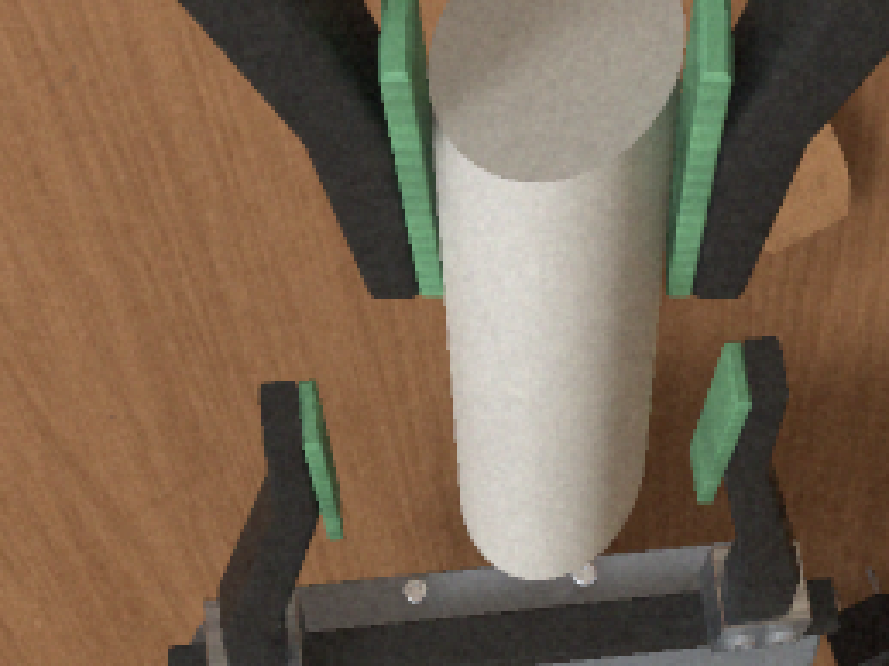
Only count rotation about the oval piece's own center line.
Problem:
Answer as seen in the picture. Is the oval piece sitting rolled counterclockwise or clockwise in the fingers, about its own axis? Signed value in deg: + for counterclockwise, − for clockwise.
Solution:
-11
